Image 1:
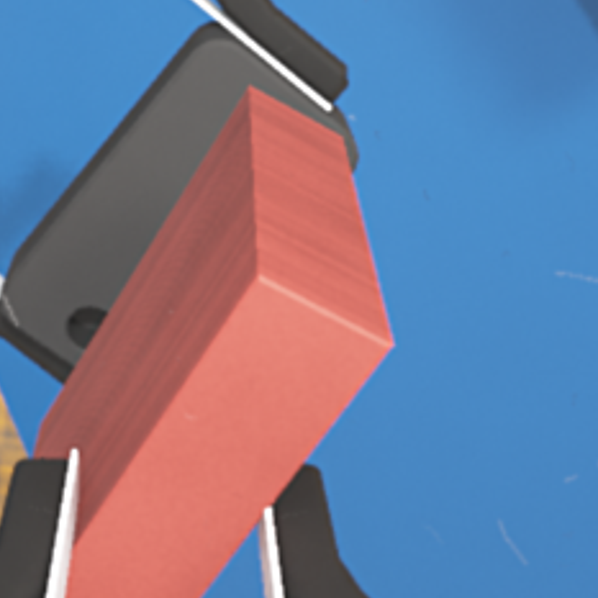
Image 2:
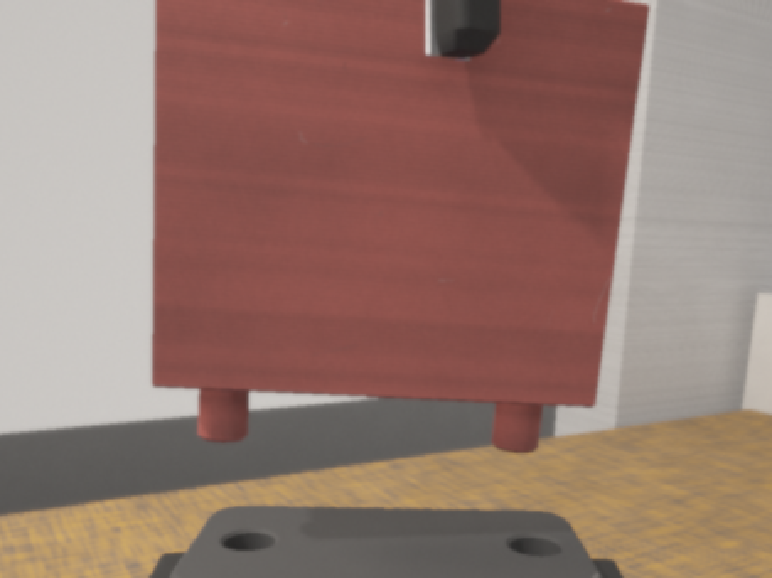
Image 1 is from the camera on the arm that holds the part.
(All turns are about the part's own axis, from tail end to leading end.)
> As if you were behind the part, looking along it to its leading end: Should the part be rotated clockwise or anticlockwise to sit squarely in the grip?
anticlockwise

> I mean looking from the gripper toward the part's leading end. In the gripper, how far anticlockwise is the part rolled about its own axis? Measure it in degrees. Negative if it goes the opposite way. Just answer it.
-28

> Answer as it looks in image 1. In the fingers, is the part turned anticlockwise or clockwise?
clockwise

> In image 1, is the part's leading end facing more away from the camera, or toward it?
away
